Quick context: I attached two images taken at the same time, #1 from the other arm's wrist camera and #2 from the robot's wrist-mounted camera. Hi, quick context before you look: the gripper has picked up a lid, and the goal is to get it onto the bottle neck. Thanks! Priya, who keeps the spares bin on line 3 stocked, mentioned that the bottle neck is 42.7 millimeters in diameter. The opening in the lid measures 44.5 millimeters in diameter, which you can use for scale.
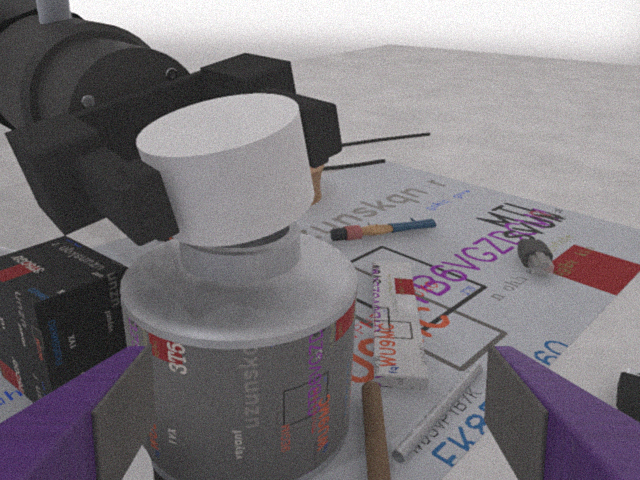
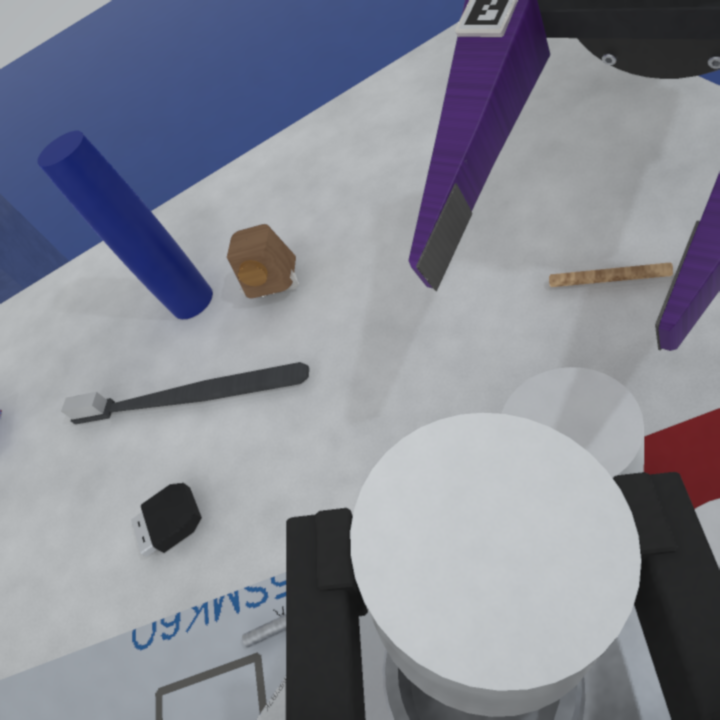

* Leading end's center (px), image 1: (240, 205)
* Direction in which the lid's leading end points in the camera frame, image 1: [0.16, 0.84, 0.52]
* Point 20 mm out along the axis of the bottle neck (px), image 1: (238, 172)
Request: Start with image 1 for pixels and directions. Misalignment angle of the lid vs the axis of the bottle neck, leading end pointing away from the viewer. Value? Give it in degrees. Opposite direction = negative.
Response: 6
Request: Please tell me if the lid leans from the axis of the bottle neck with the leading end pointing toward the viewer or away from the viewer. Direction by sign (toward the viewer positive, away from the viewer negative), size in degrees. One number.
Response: -6
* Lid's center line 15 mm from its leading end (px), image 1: (228, 162)
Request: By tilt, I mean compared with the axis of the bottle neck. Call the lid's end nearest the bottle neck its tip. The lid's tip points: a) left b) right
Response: b
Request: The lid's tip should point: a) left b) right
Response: a
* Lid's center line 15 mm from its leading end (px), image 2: (487, 559)
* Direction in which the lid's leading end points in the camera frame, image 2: [0.13, 0.59, 0.79]
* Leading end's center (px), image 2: (484, 583)
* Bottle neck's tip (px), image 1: (240, 226)
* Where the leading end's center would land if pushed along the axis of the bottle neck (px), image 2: (496, 601)
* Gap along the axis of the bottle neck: 13.8 mm
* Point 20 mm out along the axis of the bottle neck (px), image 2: (454, 650)
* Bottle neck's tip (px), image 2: (476, 669)
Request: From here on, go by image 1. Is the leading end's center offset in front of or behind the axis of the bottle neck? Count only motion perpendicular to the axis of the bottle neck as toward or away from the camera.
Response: In front
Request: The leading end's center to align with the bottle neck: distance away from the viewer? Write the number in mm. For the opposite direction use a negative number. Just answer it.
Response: 14.8
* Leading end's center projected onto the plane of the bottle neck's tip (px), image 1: (241, 244)
